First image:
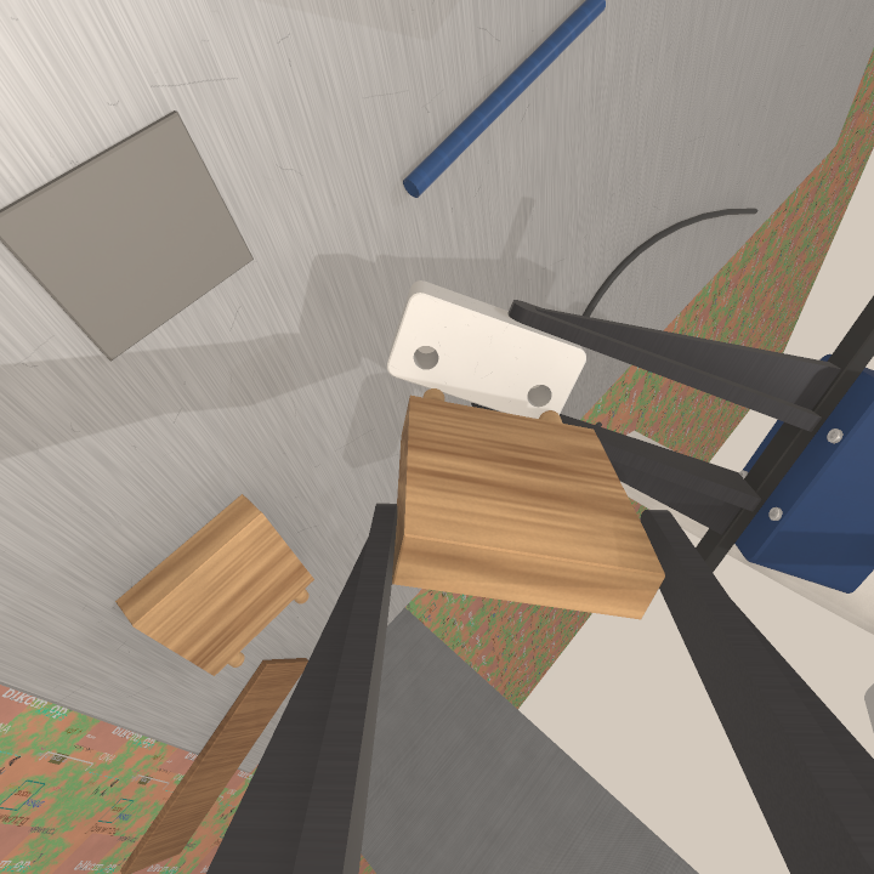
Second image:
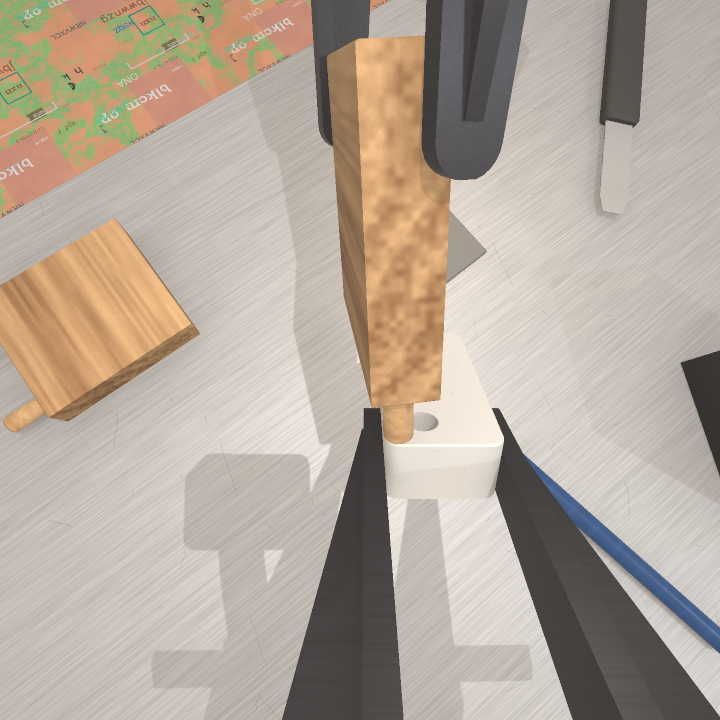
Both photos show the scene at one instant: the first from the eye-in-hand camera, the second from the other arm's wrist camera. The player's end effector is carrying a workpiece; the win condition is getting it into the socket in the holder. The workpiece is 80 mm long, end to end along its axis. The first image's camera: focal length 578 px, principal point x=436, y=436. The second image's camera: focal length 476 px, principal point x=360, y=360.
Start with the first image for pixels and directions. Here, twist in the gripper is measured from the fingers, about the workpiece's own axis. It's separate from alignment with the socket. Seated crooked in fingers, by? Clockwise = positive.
+11°
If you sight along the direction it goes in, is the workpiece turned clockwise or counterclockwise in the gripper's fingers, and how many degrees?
Clockwise, 11 degrees
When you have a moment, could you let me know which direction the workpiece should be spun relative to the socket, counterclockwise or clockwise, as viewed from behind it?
Clockwise
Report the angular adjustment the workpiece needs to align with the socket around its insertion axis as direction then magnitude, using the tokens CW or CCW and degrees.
CW 7
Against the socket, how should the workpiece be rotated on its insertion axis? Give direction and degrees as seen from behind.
Clockwise 7°
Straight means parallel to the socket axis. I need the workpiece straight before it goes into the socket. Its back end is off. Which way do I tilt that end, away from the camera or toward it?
Toward the camera.
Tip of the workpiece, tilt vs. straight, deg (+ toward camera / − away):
3°
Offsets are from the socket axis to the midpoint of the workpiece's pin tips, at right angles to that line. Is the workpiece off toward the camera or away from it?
away
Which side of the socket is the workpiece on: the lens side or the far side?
the far side
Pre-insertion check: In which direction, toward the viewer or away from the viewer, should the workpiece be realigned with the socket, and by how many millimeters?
Toward the viewer, 11.3 mm
